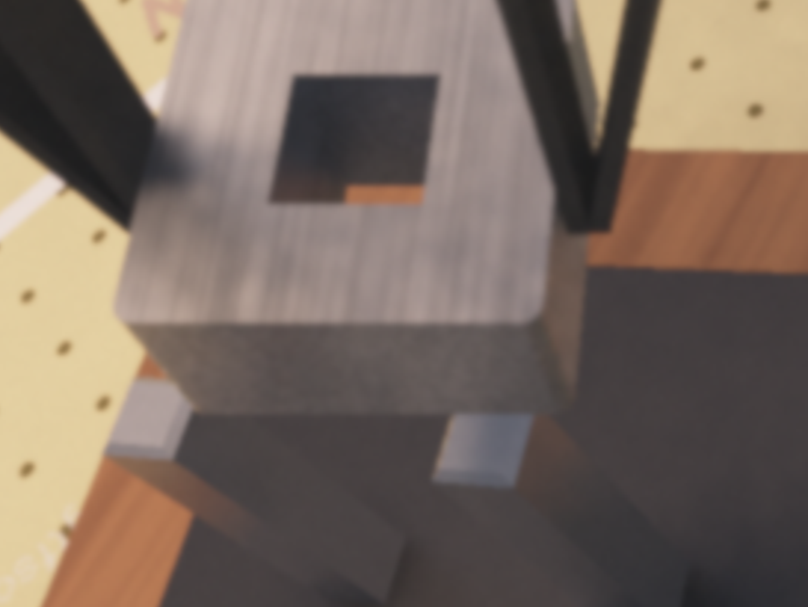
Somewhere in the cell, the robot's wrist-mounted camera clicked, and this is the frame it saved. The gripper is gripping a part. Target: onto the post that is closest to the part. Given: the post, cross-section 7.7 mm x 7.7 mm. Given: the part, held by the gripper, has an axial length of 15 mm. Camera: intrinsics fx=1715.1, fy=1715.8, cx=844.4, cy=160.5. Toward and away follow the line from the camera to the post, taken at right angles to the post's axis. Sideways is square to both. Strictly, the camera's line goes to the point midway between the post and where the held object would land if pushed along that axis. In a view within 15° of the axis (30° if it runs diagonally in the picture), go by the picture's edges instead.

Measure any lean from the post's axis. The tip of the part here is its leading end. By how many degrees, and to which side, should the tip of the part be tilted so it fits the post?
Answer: 9° to the right
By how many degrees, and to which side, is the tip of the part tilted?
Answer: 9° to the left
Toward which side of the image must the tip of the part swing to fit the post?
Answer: Right
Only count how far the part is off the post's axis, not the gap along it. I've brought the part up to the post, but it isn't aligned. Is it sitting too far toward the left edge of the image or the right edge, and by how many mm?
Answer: The right edge, 6.3 mm
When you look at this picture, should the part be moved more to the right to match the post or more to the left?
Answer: left
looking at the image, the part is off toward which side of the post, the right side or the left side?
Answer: the right side
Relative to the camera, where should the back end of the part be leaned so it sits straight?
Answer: Away from the camera
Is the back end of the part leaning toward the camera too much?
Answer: Yes
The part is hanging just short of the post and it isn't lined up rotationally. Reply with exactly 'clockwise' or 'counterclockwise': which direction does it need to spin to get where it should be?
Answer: clockwise
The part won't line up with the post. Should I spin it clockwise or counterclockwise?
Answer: Spin it 10° clockwise.
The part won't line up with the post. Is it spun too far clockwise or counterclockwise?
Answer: It's spun 10° too far counterclockwise.
